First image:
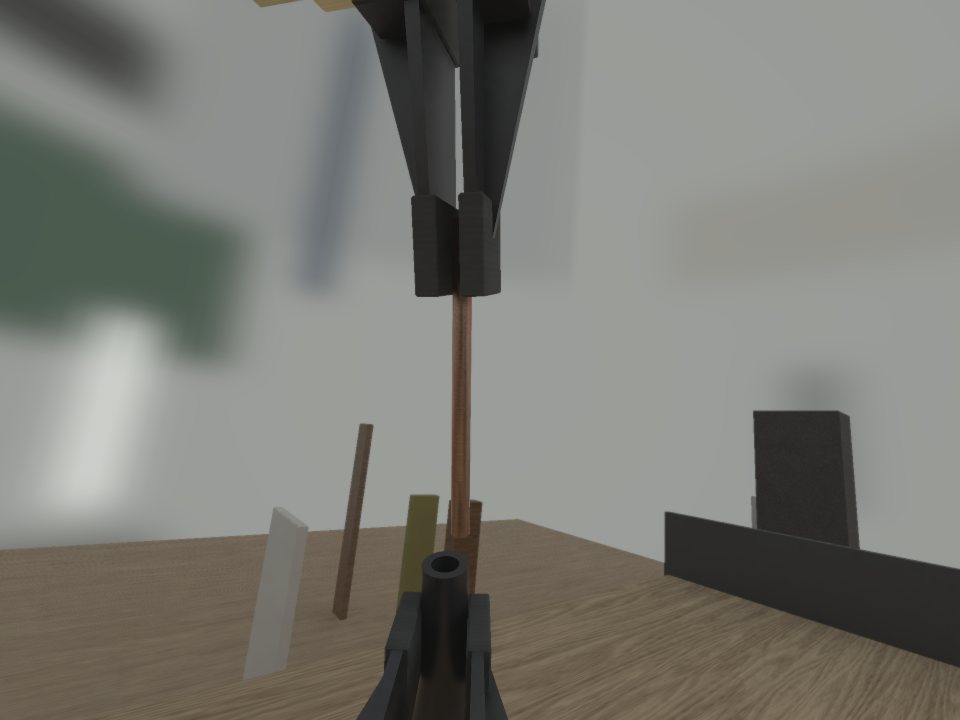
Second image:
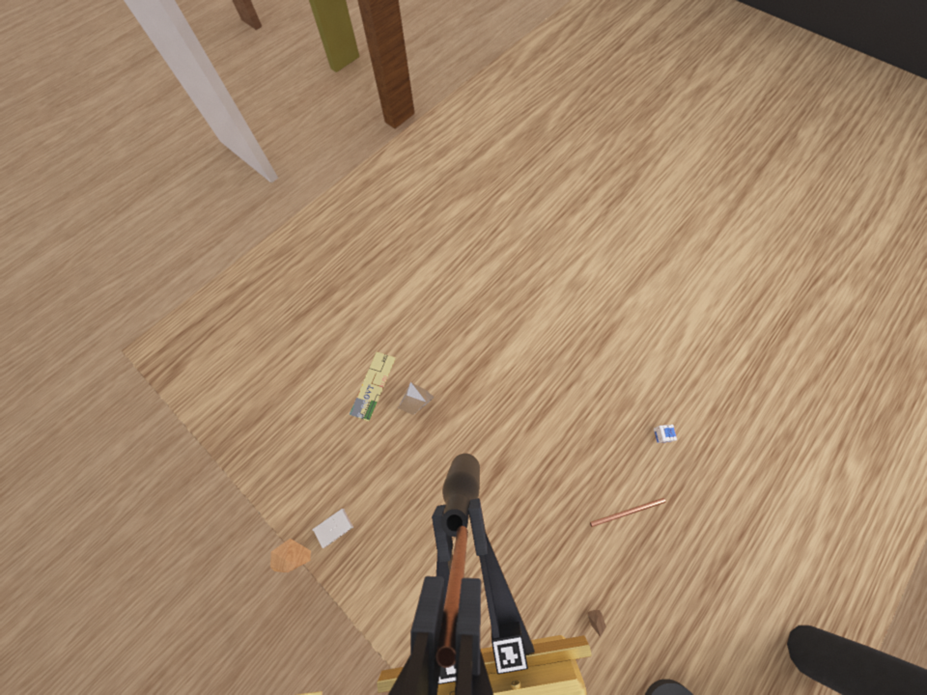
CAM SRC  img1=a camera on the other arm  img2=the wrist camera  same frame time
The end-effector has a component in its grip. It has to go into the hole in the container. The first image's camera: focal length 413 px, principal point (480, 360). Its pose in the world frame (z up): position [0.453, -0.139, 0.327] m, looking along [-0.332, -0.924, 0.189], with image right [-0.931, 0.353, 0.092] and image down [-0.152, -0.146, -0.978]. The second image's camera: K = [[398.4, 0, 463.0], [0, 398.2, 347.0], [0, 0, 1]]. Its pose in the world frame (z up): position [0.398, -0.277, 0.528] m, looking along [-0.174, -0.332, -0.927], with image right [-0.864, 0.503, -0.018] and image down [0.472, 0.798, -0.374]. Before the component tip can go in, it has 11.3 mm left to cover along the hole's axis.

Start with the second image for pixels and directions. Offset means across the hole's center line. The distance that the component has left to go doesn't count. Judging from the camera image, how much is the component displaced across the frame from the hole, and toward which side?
5.0 mm toward the right
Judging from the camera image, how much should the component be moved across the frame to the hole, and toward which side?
5.0 mm toward the left
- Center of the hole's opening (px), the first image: (445, 564)
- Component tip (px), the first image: (460, 533)
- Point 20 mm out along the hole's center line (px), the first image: (445, 504)
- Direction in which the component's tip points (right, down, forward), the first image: [-0.01, 1.00, 0.09]
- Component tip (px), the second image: (462, 532)
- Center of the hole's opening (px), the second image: (454, 522)
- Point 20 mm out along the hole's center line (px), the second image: (451, 536)
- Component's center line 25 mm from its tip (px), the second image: (459, 552)
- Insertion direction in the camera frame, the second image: [0.05, 0.09, 0.99]
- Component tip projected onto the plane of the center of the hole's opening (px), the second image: (463, 524)
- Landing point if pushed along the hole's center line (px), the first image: (459, 567)
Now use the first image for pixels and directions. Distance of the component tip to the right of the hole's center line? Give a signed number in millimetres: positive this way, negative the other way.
+4.7
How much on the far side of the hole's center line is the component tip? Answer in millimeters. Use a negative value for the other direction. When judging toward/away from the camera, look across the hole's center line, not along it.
-2.0
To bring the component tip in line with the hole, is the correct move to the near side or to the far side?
Far side
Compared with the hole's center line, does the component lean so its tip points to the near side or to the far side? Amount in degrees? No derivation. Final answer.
0.0°
